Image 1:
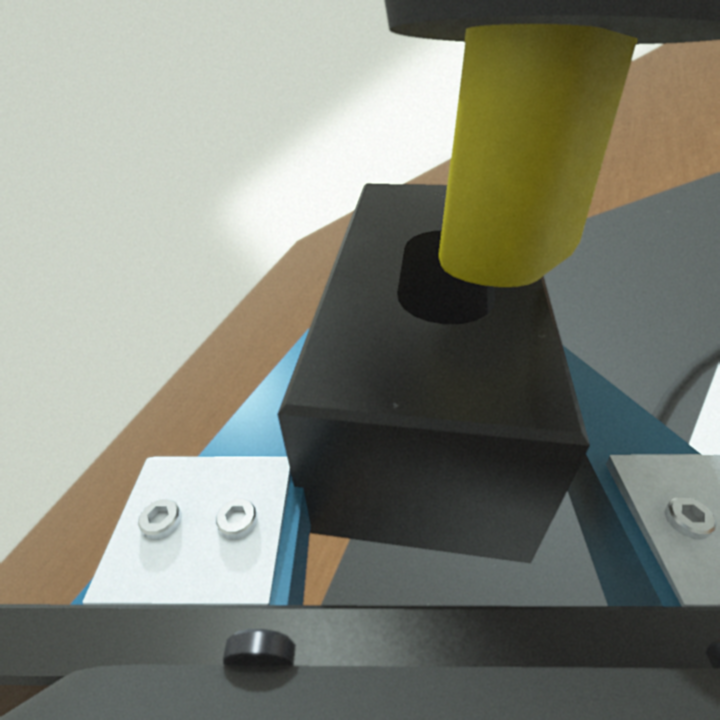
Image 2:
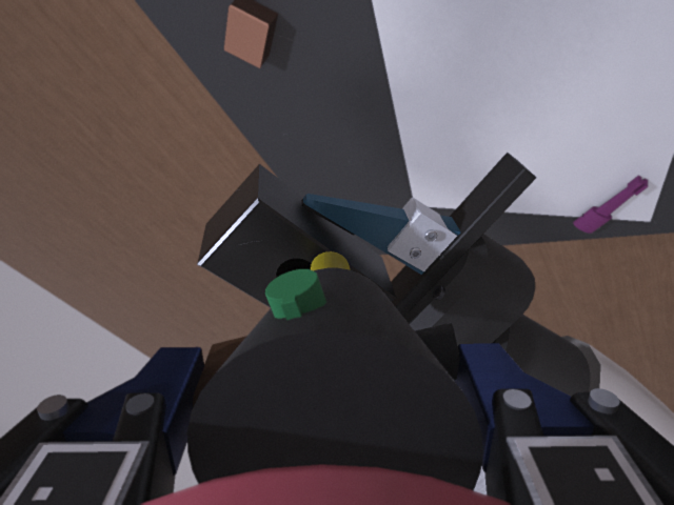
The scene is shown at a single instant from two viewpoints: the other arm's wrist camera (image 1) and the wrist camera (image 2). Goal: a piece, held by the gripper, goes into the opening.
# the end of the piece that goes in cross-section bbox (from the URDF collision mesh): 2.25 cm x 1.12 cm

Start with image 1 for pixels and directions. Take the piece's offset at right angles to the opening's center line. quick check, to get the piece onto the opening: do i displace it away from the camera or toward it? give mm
away from the camera, 2.5 mm
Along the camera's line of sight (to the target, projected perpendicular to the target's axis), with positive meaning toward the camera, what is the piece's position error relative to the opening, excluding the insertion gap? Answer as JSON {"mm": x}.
{"mm": 2.5}
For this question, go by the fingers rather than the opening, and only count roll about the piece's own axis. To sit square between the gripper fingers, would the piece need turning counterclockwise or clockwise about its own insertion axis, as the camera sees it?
Clockwise
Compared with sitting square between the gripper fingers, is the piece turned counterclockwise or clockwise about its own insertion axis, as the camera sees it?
Counterclockwise
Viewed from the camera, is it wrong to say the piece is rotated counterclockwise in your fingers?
No
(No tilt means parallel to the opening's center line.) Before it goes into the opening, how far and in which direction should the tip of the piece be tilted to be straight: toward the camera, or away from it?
10° away from the camera
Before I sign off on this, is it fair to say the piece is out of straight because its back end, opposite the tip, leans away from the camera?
Yes
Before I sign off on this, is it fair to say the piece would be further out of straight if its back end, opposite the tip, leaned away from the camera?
Yes
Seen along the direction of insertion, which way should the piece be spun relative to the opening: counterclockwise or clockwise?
It should be spun counterclockwise.
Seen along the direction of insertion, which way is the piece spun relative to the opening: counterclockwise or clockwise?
It's spun clockwise.
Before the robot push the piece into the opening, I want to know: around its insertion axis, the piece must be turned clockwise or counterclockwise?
Counterclockwise
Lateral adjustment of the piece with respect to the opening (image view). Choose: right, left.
Left
